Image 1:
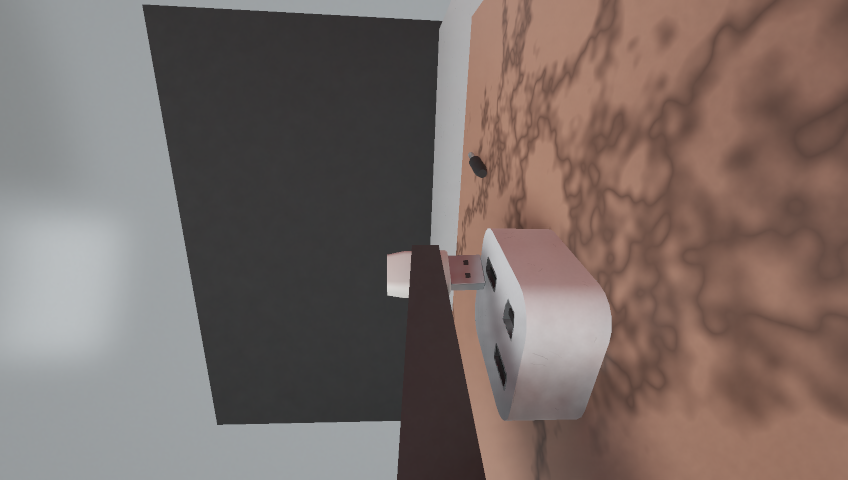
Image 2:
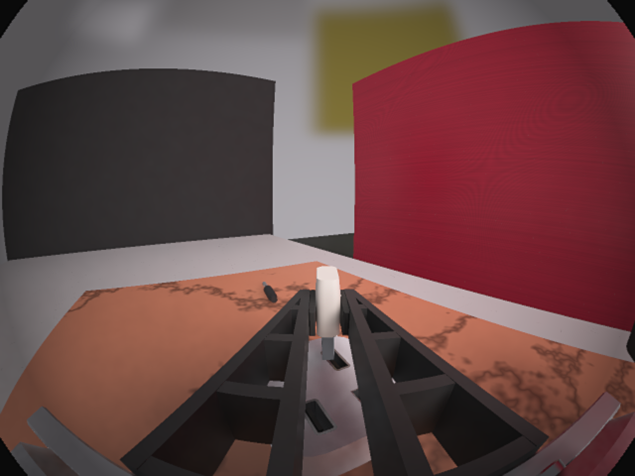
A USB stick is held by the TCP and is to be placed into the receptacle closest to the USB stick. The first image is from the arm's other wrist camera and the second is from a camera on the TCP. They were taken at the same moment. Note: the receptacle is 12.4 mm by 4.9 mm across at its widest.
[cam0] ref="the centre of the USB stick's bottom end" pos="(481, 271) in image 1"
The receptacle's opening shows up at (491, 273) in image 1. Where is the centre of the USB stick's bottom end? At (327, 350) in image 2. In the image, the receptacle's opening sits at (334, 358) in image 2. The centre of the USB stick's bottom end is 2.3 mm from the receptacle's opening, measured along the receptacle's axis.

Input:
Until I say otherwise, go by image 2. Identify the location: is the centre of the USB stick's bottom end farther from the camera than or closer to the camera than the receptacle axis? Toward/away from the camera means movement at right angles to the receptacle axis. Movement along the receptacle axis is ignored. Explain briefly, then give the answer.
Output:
Image 2: tip at (327, 350), receptacle at (334, 358)
Image 1: tip at (481, 271), receptacle at (491, 273)
Let g be the gap along the axis, d the offset away from image 2's camera, and s the offset to the right in image 2
s ≈ -3.0 mm
In image 2 it looks 3.3 mm out along the axis: 0.78 g + 0.62 d + 0.01 s = 3.3
In image 1 it looks -0.7 mm across the axis (down is positive): -0.88 d - 0.47 s = -0.7
Solving: g = 2.4 mm, d = 2.4 mm
Answer: farther
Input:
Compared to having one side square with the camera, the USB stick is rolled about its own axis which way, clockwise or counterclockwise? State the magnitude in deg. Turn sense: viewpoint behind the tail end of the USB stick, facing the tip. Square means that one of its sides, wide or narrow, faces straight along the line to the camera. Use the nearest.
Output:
counterclockwise, 2 deg
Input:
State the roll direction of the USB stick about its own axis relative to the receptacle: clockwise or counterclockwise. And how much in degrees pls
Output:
clockwise, 25 deg
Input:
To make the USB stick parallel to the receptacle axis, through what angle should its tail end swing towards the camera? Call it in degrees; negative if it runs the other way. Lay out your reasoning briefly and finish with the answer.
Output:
If it were straight, the USB stick would be seen about 53° from end-on
It's seen about 52° from end-on
Its tail end leans 53 - 52 = 1° closer to the camera, so its tip points farther from the camera
Answer: -1
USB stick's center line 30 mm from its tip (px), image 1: (396, 274)
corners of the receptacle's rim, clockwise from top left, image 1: (488, 258), (496, 277), (494, 290), (486, 270)
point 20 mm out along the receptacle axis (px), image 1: (433, 273)
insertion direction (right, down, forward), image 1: [1.00, 0.01, 0.07]
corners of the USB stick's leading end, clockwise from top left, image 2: (321, 342), (332, 341), (334, 360), (322, 360)
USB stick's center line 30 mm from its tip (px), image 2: (327, 281)
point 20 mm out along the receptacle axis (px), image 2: (336, 315)
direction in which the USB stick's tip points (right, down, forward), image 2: [0.02, 0.98, 0.18]
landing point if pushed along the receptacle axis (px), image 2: (327, 355)
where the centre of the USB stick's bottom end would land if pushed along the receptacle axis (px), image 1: (488, 271)
